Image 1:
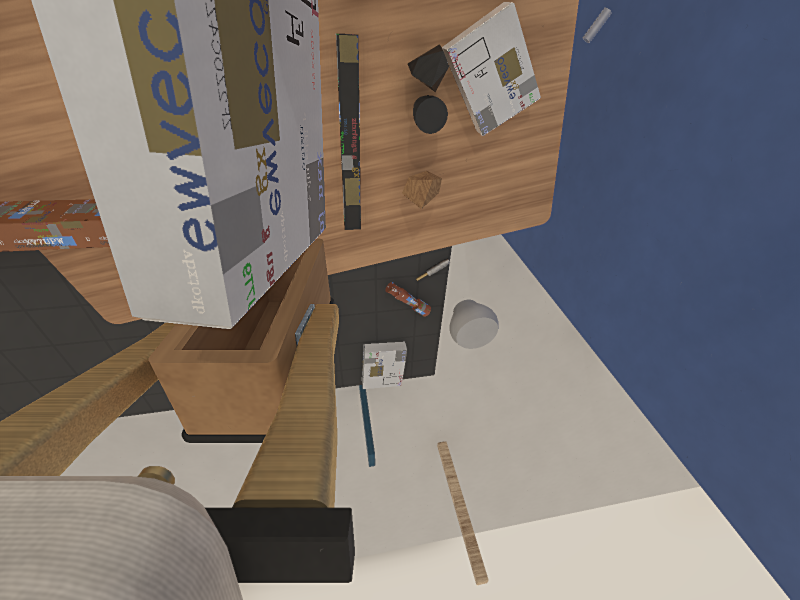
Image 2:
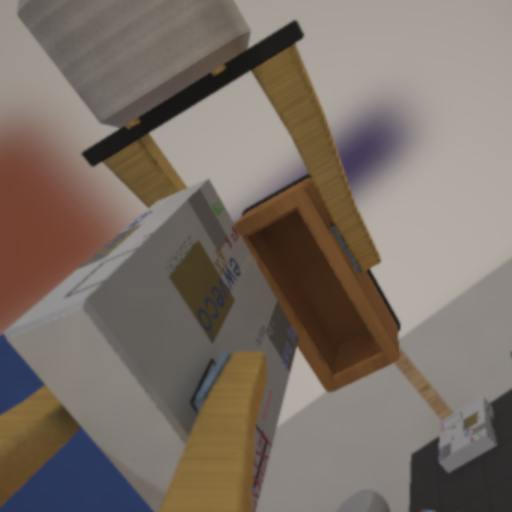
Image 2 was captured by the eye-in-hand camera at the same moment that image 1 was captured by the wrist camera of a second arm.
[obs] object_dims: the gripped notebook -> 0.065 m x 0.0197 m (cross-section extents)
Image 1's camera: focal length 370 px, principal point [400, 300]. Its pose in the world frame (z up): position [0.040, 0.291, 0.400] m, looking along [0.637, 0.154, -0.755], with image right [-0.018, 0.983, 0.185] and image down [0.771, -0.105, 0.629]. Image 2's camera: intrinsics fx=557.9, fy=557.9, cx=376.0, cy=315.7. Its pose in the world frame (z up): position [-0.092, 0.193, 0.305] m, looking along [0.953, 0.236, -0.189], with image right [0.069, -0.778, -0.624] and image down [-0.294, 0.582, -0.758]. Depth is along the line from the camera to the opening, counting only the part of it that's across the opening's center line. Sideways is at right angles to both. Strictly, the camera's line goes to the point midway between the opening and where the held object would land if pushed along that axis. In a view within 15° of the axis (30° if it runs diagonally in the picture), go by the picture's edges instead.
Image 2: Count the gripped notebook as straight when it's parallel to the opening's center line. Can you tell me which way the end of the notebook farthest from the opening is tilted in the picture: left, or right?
Right
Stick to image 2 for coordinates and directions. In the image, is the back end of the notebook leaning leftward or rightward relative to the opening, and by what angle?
Rightward, 4°
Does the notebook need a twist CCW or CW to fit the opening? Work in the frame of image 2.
It needs a 6° twist CCW.
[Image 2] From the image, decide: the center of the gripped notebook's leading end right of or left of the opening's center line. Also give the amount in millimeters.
left, 31 mm
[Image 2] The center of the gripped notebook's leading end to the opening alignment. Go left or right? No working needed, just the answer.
right
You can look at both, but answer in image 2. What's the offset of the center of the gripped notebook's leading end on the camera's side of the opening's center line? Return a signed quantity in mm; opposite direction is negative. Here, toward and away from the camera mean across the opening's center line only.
2
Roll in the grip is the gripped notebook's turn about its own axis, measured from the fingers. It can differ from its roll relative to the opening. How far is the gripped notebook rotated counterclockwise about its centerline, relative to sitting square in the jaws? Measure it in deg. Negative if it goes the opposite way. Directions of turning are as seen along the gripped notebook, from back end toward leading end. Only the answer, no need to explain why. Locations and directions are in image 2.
22
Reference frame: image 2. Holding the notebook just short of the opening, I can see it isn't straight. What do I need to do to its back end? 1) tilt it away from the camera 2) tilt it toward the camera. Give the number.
2
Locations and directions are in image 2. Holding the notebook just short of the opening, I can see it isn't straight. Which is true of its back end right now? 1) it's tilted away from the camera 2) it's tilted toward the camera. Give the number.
1
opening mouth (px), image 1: [256, 285]
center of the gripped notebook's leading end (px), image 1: [257, 264]
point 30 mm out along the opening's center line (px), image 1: [236, 206]
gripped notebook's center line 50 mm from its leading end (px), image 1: [228, 39]
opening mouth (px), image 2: [316, 297]
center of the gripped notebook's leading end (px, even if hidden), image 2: [233, 272]
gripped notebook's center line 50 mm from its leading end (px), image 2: [190, 348]
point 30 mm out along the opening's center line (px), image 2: [307, 326]
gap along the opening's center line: 24 mm
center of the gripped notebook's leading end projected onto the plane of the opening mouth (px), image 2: [248, 254]
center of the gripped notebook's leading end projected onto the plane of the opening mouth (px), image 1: [274, 334]
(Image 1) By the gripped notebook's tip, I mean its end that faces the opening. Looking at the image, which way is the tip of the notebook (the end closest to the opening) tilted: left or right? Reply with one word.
left
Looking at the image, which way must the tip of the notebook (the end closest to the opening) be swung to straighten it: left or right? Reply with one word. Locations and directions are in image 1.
right
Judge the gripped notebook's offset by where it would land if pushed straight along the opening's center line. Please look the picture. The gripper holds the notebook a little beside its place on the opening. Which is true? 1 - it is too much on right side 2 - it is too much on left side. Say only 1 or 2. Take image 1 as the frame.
1
